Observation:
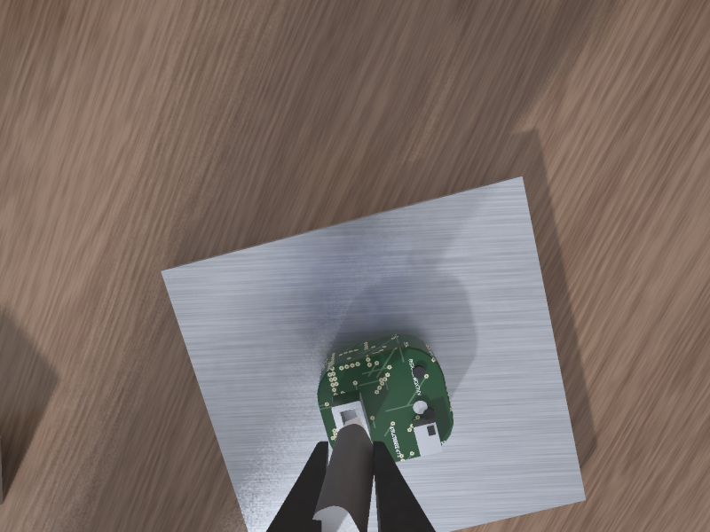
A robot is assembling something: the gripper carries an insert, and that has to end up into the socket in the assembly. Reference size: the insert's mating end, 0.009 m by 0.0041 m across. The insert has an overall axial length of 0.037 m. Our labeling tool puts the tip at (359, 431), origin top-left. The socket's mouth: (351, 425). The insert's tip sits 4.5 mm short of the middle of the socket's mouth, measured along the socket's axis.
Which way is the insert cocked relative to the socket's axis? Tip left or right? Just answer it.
right
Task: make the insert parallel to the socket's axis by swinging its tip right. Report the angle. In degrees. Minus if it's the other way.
-7
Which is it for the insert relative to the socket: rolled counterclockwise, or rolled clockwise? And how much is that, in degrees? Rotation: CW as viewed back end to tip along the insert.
counterclockwise, 13°
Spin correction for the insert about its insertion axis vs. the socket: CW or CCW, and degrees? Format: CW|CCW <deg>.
CW 13
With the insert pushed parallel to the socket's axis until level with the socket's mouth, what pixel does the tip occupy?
(358, 423)
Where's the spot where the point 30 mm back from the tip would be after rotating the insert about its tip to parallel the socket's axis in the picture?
(361, 507)
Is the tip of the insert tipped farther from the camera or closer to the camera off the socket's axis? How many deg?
closer, 1°
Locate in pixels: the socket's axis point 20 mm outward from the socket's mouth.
(351, 467)
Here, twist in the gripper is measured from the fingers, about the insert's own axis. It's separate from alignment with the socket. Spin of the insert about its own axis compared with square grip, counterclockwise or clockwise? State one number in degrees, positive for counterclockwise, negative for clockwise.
27
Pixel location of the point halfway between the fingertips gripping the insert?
(350, 447)
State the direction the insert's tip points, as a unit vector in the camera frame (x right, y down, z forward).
[0.13, -0.16, 0.98]
